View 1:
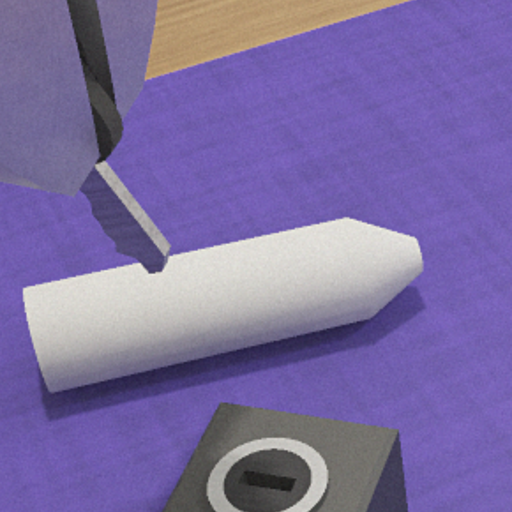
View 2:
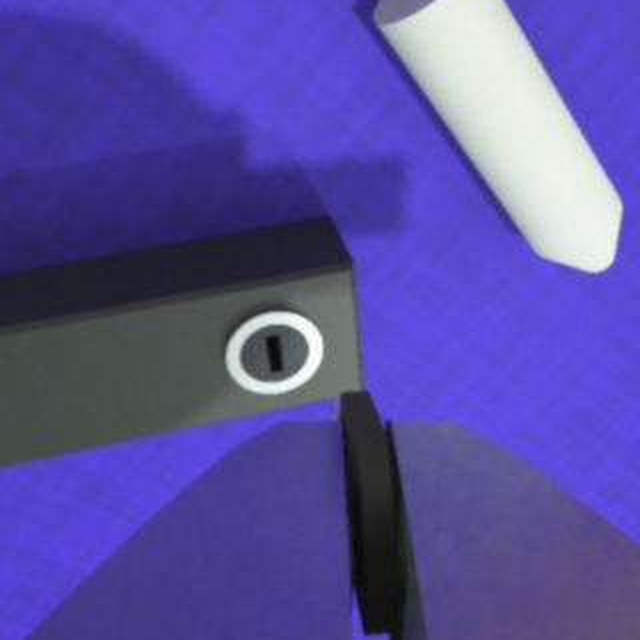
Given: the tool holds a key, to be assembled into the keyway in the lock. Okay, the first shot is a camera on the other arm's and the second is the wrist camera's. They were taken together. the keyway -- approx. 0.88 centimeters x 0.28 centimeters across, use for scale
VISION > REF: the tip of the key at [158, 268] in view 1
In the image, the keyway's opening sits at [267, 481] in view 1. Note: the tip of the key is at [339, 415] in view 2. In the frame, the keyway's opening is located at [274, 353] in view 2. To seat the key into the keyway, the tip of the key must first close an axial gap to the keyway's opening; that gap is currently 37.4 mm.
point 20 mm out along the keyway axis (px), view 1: [248, 391]
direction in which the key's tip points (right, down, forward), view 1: [0.40, 0.65, 0.65]
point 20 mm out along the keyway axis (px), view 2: [293, 417]
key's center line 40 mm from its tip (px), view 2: [374, 537]
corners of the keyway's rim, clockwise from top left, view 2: [264, 336], [279, 334], [284, 370], [270, 373]
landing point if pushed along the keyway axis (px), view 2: [294, 292]
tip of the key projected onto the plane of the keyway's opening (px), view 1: [203, 445]
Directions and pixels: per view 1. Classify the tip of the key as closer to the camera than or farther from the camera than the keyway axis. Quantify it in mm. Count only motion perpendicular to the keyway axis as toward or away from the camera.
farther, 11.2 mm
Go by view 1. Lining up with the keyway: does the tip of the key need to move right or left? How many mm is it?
right, 8.6 mm
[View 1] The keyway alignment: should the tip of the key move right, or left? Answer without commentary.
right
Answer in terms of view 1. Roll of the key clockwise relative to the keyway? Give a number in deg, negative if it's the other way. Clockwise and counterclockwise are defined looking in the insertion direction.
5
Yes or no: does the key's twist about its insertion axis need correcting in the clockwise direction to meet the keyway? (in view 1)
No
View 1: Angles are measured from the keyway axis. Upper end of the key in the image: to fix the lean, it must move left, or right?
right
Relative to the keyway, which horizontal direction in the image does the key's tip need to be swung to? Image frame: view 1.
Left
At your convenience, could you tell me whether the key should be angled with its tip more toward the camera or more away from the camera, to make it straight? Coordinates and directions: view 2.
Toward
